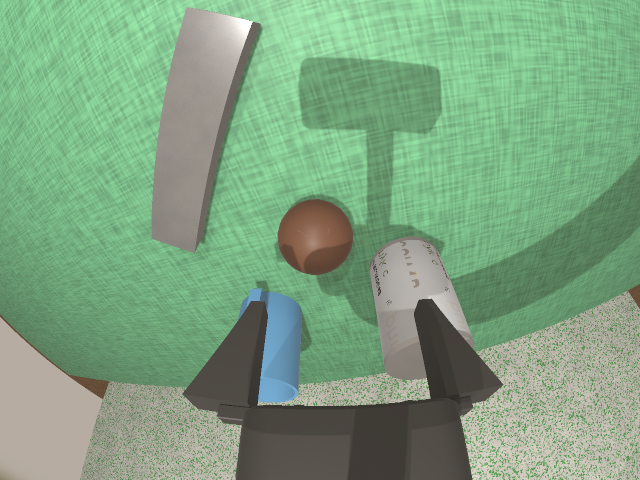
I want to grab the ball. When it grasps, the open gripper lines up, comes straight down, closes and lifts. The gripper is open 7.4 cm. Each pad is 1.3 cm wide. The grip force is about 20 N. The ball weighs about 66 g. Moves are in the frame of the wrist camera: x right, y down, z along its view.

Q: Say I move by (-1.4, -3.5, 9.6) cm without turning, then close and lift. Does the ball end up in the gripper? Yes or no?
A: Yes

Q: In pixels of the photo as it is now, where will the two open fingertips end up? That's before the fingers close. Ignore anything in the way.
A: (270, 237) and (362, 237)

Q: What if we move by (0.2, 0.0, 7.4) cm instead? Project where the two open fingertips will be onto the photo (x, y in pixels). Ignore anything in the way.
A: (286, 285) and (386, 284)

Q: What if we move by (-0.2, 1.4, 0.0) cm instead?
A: (263, 335) and (410, 333)
